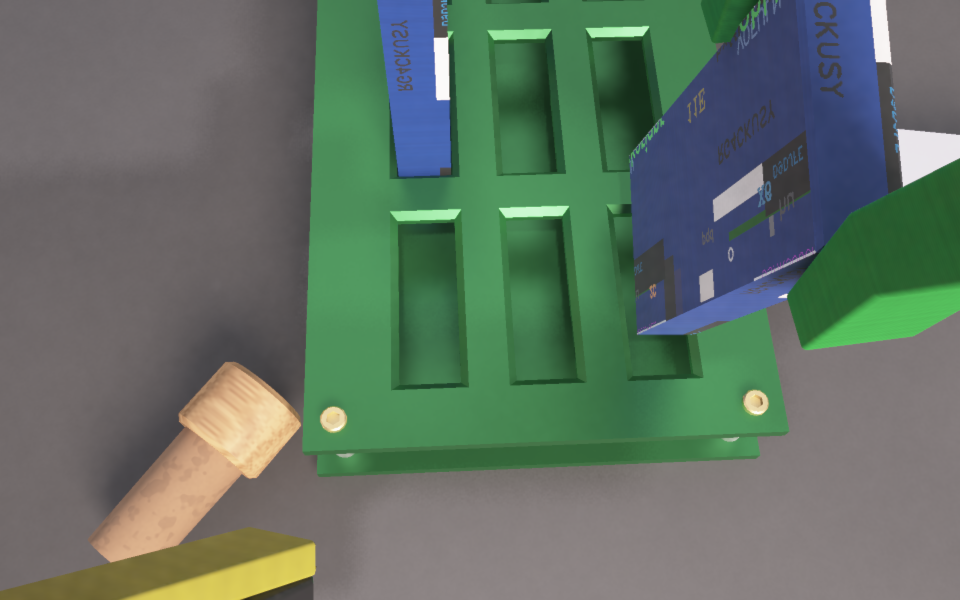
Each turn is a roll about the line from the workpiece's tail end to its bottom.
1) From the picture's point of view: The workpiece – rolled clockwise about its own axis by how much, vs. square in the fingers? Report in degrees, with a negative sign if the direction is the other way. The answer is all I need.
+5
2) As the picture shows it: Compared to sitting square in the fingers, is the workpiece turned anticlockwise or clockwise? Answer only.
Clockwise
